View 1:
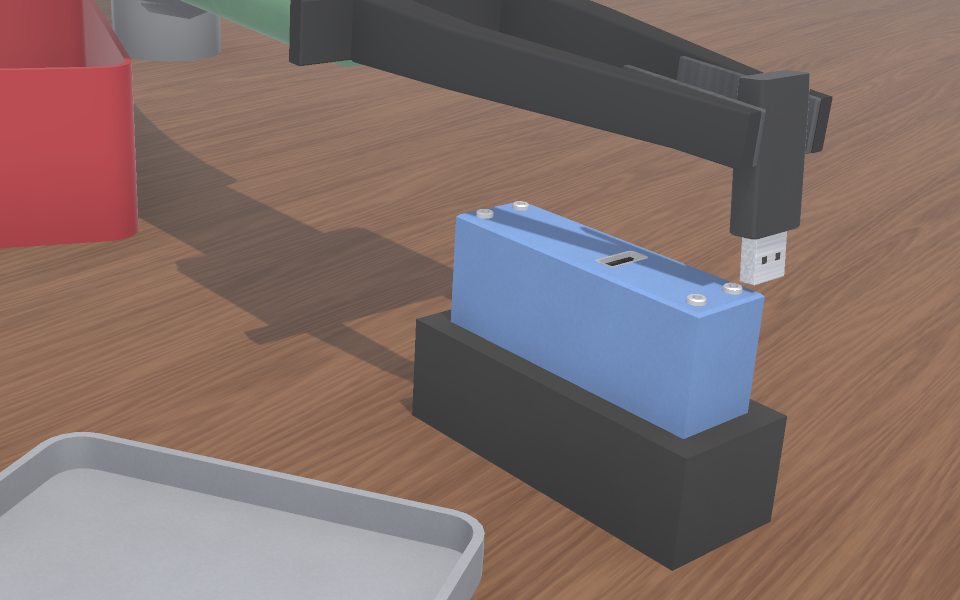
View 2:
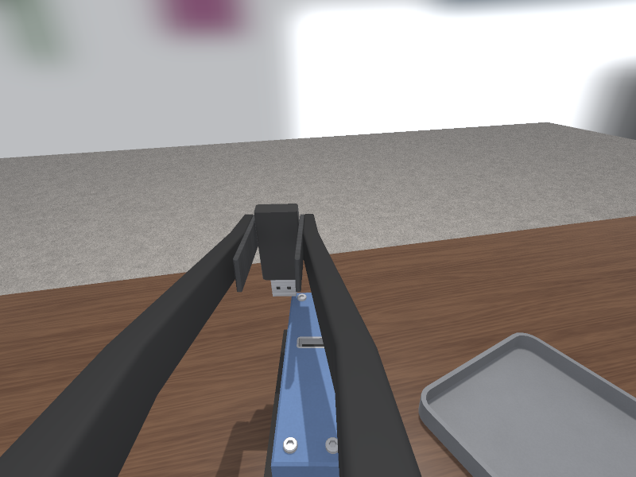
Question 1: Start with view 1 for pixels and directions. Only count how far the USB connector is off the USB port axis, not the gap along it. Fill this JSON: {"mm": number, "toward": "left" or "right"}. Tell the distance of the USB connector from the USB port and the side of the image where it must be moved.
{"mm": 34.5, "toward": "left"}

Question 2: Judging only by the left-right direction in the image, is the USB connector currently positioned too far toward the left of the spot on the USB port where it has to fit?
No

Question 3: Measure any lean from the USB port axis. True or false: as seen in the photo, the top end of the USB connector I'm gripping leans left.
True

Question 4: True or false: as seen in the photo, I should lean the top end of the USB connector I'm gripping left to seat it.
False

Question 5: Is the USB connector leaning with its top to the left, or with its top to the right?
Top to the left

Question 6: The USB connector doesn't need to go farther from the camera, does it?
Yes, it does.

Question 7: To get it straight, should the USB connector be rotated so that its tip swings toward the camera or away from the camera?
Away from the camera
